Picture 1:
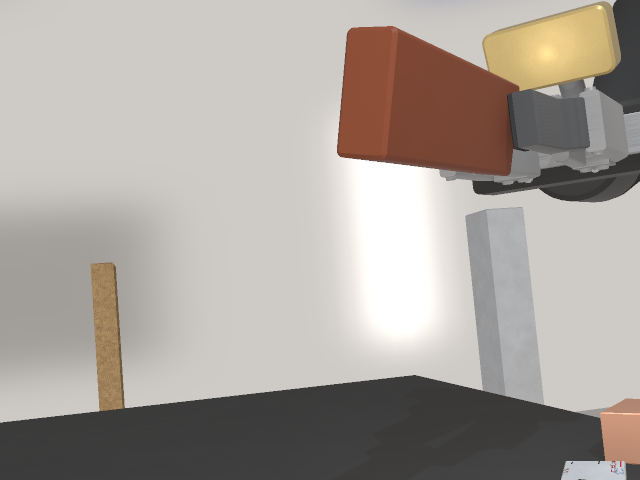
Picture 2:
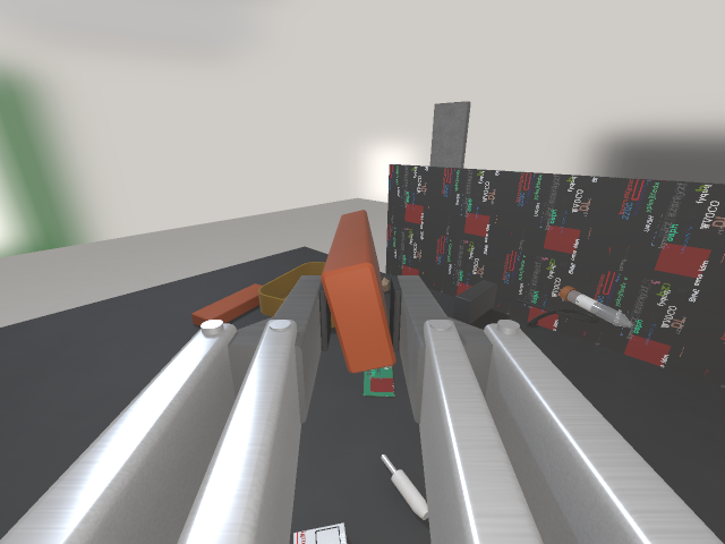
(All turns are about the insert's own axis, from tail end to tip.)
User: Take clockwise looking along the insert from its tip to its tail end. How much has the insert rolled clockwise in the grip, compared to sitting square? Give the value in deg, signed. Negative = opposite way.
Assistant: 13.5
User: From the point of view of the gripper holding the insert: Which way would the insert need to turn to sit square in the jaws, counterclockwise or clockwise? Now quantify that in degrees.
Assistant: clockwise, 13.5°
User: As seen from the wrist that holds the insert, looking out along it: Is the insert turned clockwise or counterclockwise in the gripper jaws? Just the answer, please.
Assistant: counterclockwise
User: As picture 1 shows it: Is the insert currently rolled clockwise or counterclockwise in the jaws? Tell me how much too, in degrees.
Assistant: clockwise, 13.5°
